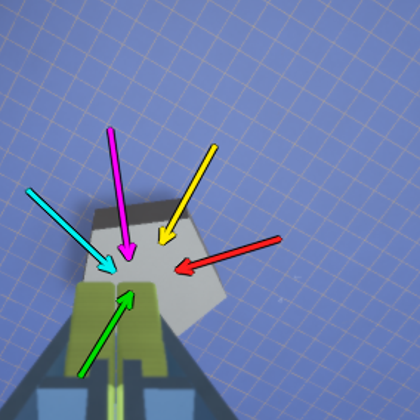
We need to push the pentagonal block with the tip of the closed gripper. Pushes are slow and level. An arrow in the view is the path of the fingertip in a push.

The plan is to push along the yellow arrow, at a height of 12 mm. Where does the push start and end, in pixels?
From (214, 146) to (162, 242)

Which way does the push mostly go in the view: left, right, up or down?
down

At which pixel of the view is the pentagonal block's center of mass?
(147, 270)

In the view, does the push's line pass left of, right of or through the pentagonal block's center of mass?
Through it

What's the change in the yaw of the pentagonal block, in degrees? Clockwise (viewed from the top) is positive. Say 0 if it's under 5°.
0
